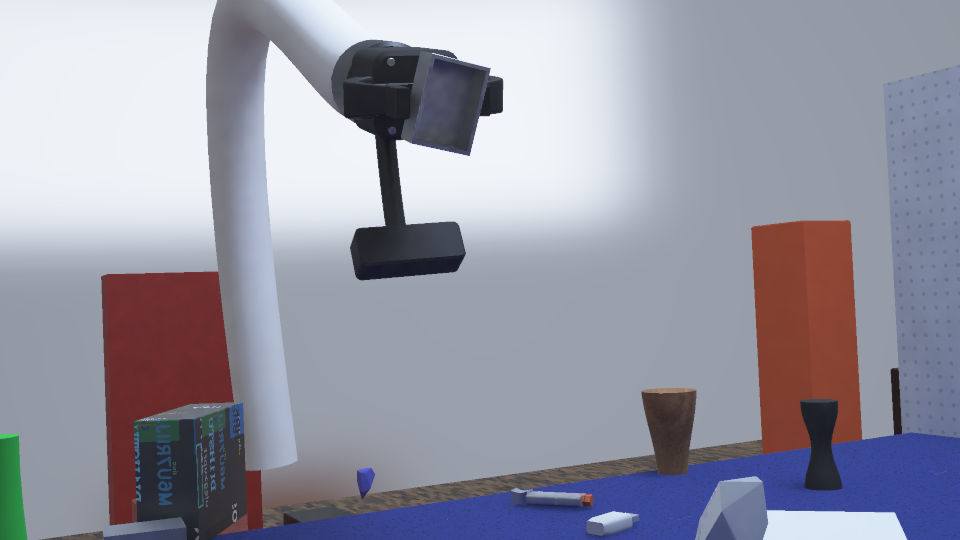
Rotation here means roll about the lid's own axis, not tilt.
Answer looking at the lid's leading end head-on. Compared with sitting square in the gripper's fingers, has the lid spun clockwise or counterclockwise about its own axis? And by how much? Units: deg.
Clockwise, 14°
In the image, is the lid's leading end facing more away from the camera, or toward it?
Toward
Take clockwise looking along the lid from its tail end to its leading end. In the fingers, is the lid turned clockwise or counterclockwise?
Counterclockwise
